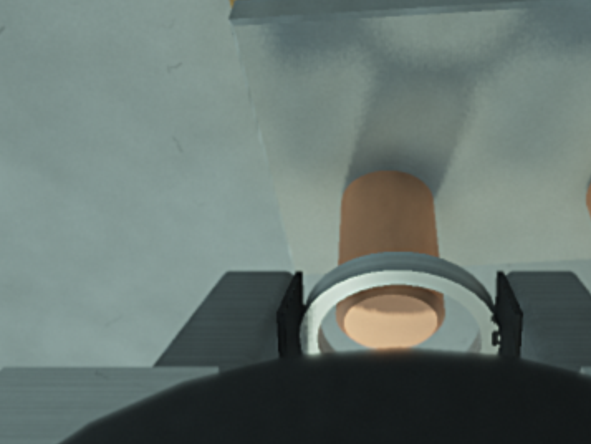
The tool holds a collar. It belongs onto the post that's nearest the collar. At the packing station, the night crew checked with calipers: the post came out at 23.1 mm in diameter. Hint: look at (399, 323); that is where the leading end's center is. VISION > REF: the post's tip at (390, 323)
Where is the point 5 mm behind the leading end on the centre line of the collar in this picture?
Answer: (399, 343)
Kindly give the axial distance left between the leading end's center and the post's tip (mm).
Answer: 8.6 mm
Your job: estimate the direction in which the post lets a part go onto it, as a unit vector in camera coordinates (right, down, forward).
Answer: [-0.03, -0.71, 0.70]
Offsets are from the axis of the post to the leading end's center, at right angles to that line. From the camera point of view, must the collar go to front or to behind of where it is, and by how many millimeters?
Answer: To behind, 12.1 mm
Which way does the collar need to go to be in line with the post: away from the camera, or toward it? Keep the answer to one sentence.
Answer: It needs to go away from the camera.
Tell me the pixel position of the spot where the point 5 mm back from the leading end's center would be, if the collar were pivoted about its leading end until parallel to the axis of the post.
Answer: (400, 346)
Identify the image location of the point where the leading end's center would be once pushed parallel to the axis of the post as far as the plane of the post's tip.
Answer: (398, 286)
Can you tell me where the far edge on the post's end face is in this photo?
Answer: (391, 349)
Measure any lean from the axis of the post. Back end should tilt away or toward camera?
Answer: away
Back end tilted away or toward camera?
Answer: toward
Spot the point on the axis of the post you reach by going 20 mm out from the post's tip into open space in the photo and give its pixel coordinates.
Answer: (393, 412)
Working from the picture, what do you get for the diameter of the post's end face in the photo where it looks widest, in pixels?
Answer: 93 px
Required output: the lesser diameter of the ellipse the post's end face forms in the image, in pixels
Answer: 54 px
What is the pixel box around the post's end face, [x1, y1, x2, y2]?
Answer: [344, 294, 436, 349]
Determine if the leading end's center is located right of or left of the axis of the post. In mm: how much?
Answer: right, 1.8 mm
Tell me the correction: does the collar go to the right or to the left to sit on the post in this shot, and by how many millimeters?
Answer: To the left, 1.8 millimeters
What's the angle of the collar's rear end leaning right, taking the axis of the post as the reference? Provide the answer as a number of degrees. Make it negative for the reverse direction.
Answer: -3
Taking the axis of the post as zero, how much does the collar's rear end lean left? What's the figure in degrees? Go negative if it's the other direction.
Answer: +3
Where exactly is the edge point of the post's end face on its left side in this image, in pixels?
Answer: (344, 325)
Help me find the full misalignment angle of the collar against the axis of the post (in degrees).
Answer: 8 degrees
